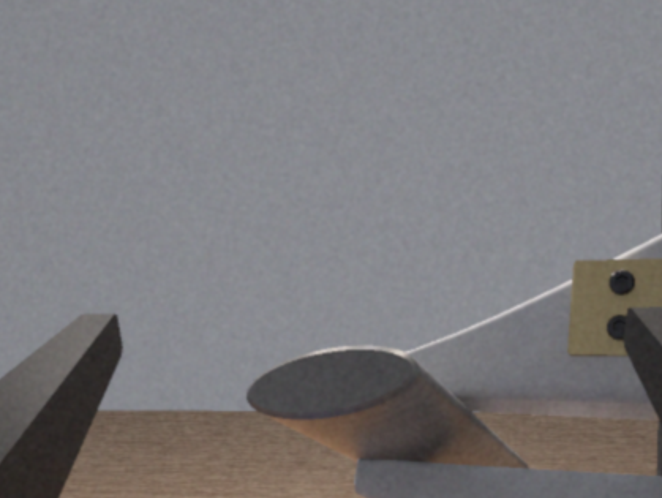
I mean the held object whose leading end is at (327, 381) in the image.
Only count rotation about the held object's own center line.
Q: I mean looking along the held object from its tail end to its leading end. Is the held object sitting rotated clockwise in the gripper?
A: yes
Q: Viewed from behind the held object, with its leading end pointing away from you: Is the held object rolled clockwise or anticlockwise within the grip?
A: clockwise
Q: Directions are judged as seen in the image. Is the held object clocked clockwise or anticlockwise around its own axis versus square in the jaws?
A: anticlockwise
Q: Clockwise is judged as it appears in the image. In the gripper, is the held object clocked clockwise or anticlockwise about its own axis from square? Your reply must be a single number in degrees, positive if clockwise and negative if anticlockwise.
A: -10
